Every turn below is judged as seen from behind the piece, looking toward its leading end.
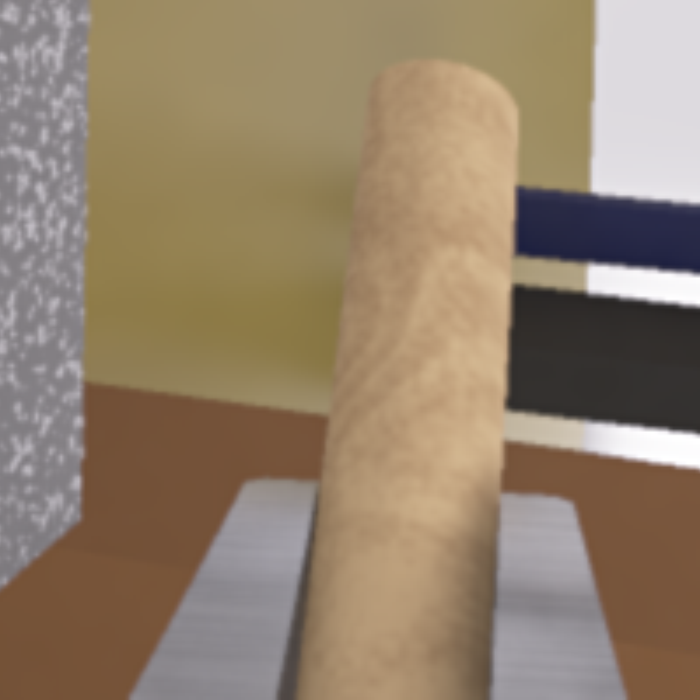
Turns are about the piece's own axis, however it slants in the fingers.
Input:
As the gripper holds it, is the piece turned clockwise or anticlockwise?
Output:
anticlockwise
